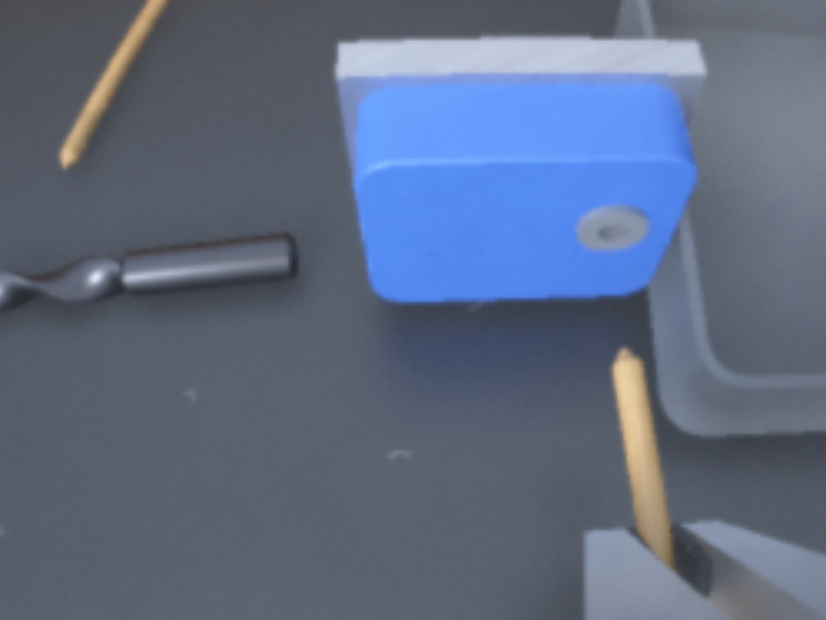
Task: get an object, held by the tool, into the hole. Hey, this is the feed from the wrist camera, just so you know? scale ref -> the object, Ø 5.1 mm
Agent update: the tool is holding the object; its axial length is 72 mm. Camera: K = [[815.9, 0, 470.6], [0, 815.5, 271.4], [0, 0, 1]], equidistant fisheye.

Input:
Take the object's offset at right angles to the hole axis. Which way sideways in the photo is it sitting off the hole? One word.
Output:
left
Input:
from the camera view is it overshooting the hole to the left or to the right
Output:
to the left
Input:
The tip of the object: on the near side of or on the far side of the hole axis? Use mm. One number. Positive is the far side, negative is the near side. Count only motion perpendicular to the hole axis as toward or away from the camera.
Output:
-0.3
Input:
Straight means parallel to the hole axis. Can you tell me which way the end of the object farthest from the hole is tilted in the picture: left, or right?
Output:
Right
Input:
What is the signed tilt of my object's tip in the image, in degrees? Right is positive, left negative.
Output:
-2°
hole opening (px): [613, 232]
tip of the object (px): [624, 350]
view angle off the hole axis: 60°
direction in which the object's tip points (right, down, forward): [-0.07, -0.85, 0.52]
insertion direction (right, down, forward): [-0.05, -0.88, 0.48]
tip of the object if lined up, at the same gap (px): [630, 350]
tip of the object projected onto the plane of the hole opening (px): [607, 232]
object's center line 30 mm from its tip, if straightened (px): [645, 519]
